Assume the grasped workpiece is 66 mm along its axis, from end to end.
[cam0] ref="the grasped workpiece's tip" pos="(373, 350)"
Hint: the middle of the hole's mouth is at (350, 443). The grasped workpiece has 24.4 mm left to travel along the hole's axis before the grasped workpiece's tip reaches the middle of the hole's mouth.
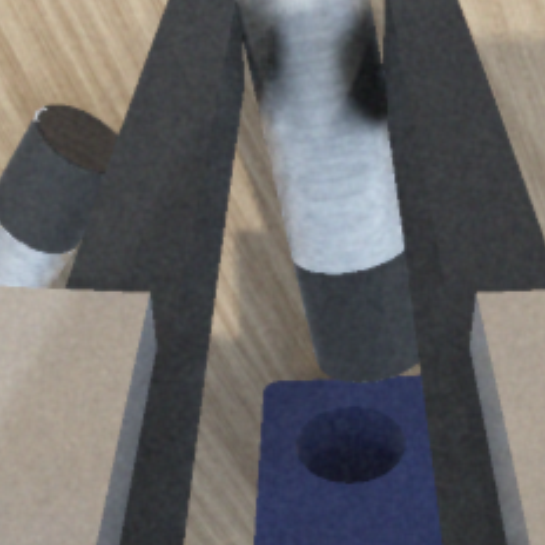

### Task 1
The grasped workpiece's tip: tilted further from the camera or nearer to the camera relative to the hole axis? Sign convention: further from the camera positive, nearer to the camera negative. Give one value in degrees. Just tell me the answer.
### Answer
-7

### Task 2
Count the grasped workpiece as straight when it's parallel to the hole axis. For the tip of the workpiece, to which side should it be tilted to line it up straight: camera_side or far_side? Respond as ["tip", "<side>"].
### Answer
["tip", "far_side"]

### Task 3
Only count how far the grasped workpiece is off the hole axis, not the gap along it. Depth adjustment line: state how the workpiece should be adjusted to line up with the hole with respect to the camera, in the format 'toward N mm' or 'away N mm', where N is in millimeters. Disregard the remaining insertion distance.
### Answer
away 2.9 mm

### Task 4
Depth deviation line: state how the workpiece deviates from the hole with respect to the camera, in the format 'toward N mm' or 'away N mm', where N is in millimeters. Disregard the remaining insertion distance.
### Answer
toward 2.9 mm
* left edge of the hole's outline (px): (295, 444)
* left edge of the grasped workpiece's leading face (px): (316, 358)
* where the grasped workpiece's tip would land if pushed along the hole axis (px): (374, 454)
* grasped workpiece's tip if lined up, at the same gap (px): (347, 339)
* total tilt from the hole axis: 11 degrees
